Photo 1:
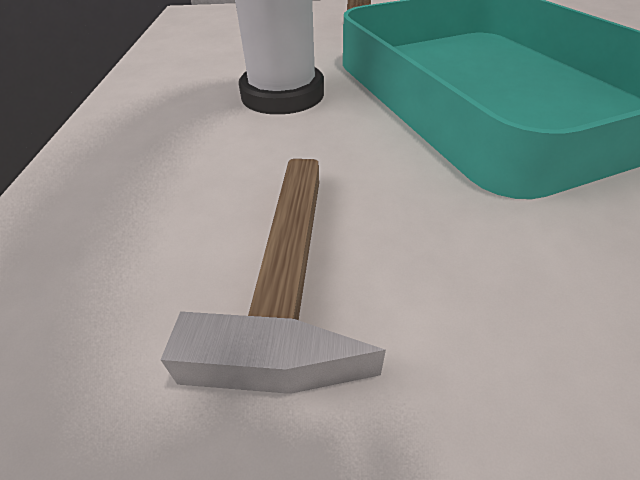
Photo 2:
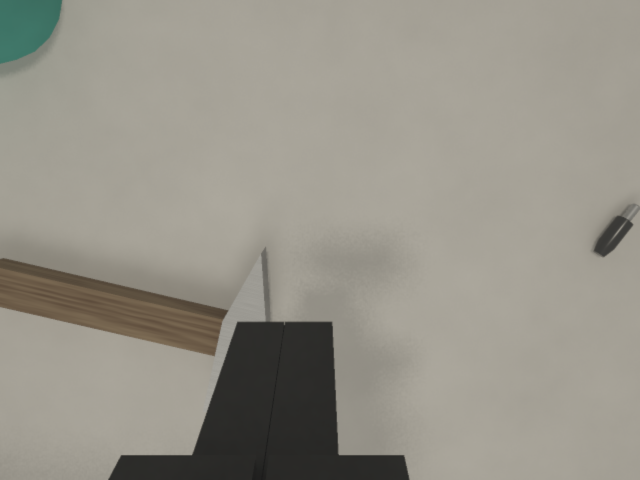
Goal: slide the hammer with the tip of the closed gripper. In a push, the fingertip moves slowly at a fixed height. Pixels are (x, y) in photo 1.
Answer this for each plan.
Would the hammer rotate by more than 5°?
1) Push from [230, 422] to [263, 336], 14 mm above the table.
No
